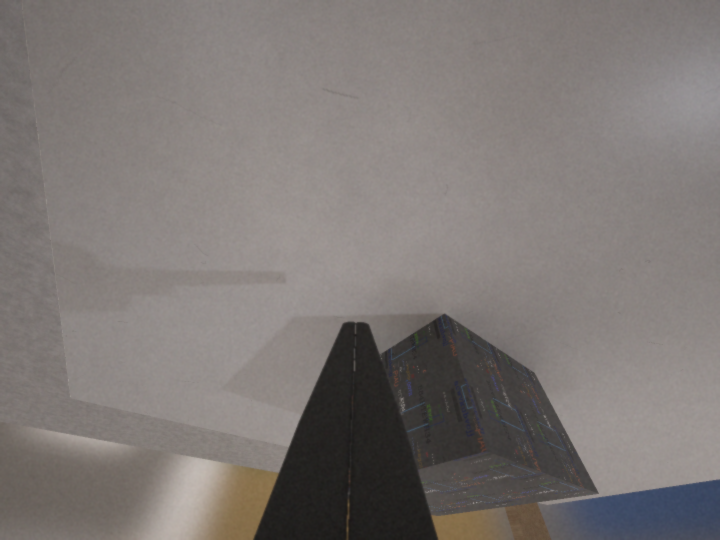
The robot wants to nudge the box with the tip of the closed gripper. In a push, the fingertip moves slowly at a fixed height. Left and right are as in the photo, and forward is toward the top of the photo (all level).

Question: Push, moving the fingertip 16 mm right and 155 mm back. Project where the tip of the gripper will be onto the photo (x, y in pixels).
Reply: (375, 435)

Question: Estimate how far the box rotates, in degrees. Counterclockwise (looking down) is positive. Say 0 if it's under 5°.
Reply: 33
